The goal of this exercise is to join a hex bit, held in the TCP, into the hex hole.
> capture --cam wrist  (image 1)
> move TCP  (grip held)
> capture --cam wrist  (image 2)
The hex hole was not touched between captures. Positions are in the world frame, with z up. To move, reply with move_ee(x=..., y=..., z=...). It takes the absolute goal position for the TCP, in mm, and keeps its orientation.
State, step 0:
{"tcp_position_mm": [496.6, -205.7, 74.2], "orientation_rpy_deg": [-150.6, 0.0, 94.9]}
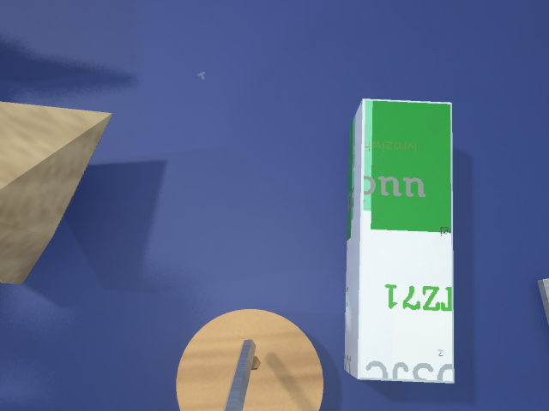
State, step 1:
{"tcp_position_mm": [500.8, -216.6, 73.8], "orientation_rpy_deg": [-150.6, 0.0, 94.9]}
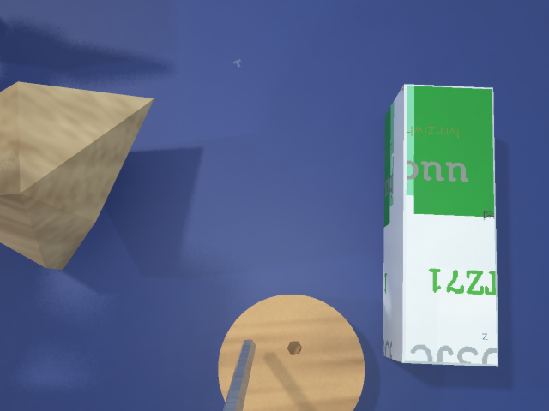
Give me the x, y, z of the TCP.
[500.8, -216.6, 73.8]
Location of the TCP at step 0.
[496.6, -205.7, 74.2]
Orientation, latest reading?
[-150.6, 0.0, 94.9]
